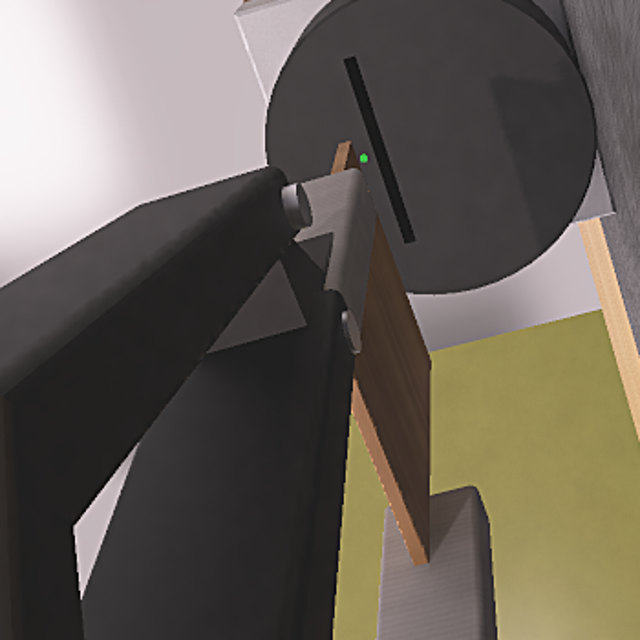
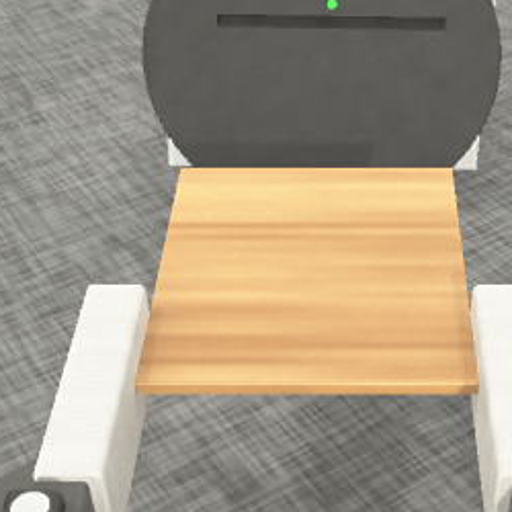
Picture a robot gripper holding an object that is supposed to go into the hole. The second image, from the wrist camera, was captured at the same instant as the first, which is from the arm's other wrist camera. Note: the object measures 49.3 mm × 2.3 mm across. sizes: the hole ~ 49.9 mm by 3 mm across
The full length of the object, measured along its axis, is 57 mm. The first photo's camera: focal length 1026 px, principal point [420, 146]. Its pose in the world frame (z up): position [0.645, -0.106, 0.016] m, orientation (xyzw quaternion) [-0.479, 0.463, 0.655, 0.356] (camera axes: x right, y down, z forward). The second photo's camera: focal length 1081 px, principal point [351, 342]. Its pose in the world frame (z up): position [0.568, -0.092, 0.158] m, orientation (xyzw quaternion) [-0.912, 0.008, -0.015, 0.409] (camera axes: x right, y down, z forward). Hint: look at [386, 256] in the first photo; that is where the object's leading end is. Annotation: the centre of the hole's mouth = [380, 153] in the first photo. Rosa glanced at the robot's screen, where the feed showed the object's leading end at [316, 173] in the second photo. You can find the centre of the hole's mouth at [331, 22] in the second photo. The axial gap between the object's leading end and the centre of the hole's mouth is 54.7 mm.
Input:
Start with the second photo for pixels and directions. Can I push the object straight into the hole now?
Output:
No. Shift the object 2.4 mm right and 3.6 mm closer to the camera. Then slide it straight in.
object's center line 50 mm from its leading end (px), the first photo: [371, 405]
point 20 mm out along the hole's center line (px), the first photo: [376, 183]
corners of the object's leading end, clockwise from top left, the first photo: [338, 143], [350, 140], [431, 359], [420, 362]
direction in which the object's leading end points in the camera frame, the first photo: [0.01, -0.34, 0.94]
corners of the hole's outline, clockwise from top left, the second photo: [216, 14], [446, 17], [445, 30], [217, 27]
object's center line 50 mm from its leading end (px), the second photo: [308, 358]
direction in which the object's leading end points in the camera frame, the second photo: [0.00, -0.66, 0.75]
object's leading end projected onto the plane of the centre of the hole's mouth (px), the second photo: [320, 37]
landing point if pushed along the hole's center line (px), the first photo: [397, 158]
